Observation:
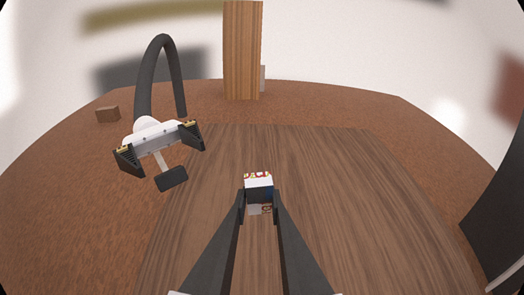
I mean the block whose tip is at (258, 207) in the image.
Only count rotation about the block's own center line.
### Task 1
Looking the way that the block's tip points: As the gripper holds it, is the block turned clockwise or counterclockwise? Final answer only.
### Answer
Counterclockwise
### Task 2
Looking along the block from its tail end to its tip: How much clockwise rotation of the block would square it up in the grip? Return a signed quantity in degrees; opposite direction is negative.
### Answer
7.7
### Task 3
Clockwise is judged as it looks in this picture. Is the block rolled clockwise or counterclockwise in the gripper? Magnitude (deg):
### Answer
Counterclockwise, 7.7°
